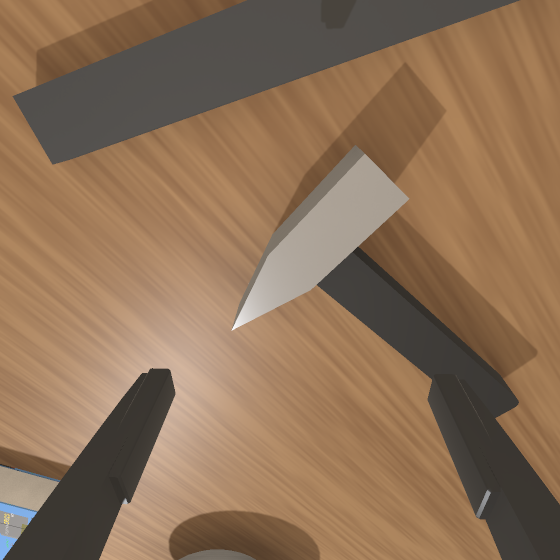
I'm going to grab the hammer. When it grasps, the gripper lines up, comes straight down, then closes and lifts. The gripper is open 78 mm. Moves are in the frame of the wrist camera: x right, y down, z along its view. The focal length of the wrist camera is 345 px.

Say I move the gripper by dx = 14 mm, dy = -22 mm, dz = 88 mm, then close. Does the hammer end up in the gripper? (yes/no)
no
